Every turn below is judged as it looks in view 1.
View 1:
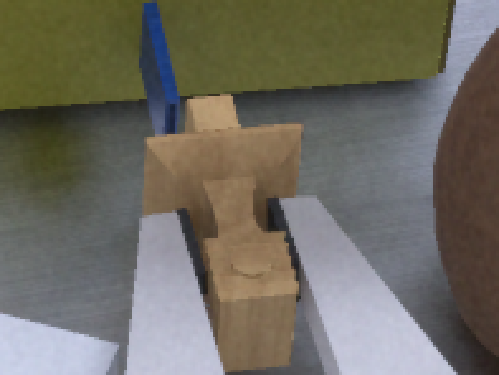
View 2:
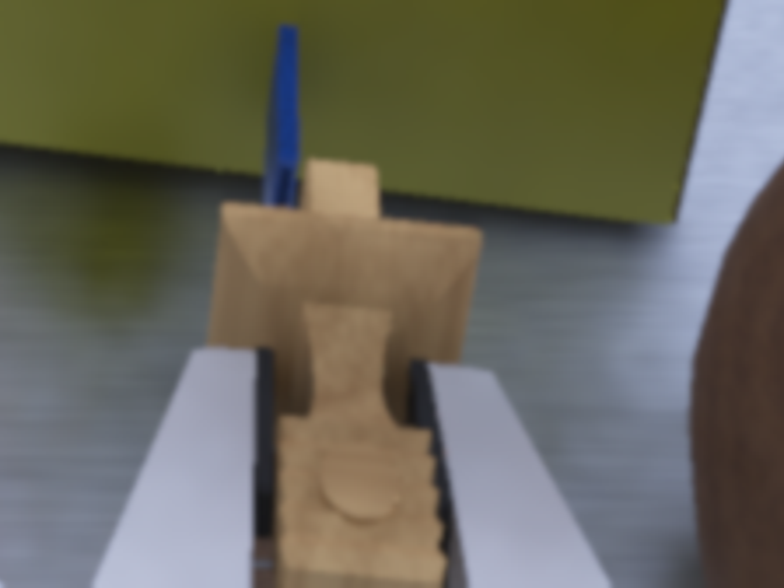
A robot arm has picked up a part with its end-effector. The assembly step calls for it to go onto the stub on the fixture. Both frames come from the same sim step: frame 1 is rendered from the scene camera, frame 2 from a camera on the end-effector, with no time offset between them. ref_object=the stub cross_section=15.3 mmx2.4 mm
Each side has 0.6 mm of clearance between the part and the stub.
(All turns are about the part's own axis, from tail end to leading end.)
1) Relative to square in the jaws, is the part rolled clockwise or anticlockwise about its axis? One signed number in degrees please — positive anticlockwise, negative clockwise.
-3
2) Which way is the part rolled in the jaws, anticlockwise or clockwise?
Clockwise
